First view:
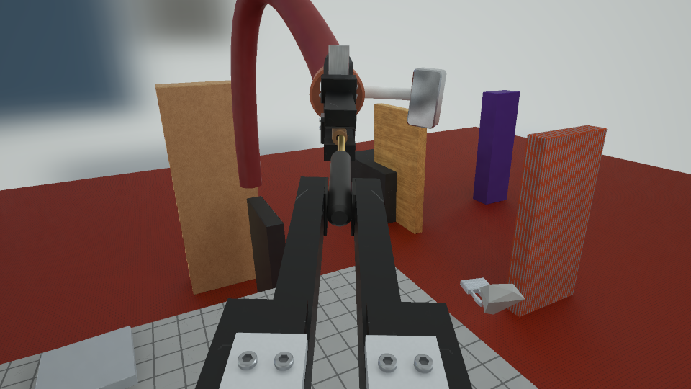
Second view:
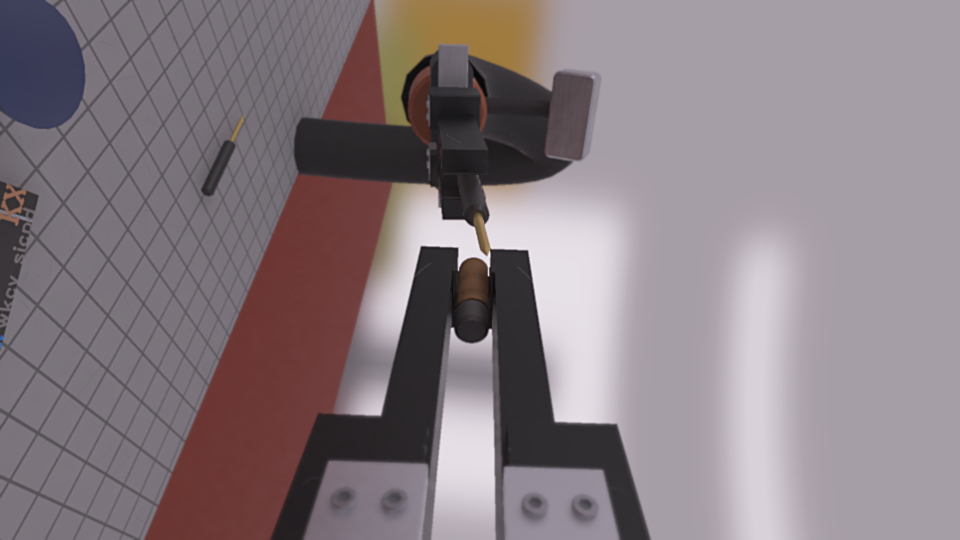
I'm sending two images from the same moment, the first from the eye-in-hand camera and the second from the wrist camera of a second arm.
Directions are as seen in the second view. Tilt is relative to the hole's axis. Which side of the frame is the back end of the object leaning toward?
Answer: Left
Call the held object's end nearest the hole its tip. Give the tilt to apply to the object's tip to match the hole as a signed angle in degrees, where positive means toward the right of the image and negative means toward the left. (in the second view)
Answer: -6°
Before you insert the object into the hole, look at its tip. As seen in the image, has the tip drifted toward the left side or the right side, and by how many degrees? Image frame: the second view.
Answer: The right side, 6 degrees
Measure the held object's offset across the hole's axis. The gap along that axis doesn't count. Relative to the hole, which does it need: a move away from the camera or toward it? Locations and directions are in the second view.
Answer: away
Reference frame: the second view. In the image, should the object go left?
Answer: Yes
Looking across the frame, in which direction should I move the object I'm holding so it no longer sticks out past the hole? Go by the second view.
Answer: To the left.
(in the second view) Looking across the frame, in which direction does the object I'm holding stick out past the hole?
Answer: To the right.
